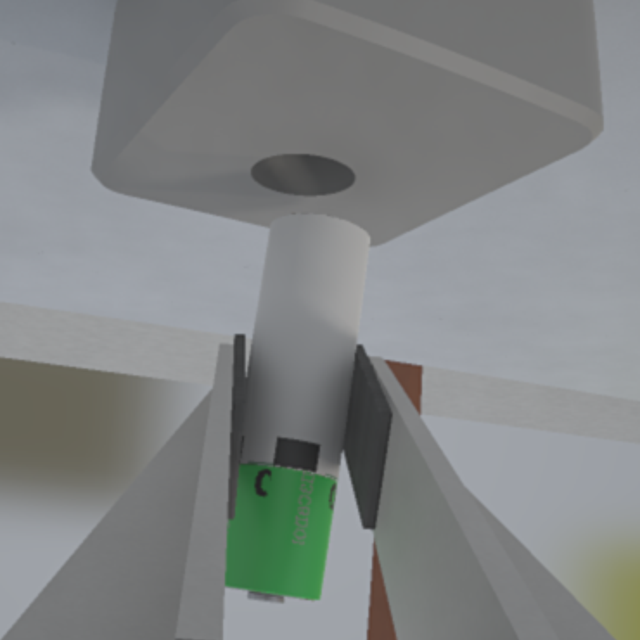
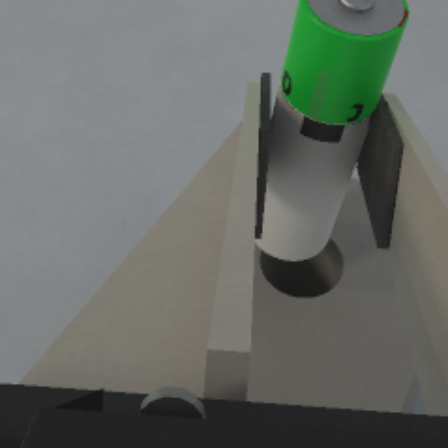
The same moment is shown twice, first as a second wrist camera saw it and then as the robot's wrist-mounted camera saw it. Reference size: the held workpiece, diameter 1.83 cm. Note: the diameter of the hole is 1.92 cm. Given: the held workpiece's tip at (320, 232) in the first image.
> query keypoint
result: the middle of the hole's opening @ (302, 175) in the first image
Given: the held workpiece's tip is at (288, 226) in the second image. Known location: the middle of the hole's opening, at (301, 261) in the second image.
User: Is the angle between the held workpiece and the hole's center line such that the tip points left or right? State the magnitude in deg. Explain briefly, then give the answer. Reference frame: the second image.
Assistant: Tip at (288, 226)
50 mm back along its center line: (336, 65)
If it were straight, that would be at (314, 59)
The difference has a component of 22.8 px right
At about 5.64 px/mm, that's 22.8 / 5.64 = 4.0 mm
Its rear end leans asin(4.0 / 50) = 5° that way, so its tip points left
=> 5° left
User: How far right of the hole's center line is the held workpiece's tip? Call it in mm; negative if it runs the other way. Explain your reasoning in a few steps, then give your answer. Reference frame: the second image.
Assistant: Tip at (288, 226), hole at (301, 261)
Gap along the axis ≈ 9.9 mm
Pushed straight in, it lands at (284, 252)
Its miss has a component of 18.3 px left
Scale that way ≈ 4.4 px/mm
Offset = 18.3 / 4.4 = 4.2 mm
=> -4.2
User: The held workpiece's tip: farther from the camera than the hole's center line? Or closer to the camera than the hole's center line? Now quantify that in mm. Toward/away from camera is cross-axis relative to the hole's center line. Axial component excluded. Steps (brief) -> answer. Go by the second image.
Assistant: The second image: tip at (288, 226), hole at (301, 261)
The first image: tip at (320, 232), hole at (302, 175)
Let g be the gap along the axis, d the offset away from the second image's camera, and s the offset to the right in the second image
s ≈ -4.2 mm
In the second image it looks 6.9 mm out along the axis: 0.57 g + 0.82 d + 0.02 s = 6.9
In the first image it looks 10.0 mm out along the axis: 0.92 g + 0.39 d - 0.07 s = 10.0
Solving: g = 9.8 mm, d = 1.7 mm
=> 1.7 mm farther
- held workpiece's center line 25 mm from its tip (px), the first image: (301, 364)
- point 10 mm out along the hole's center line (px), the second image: (306, 235)
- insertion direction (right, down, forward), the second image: [-0.07, 0.68, 0.73]
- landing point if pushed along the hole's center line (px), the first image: (323, 182)
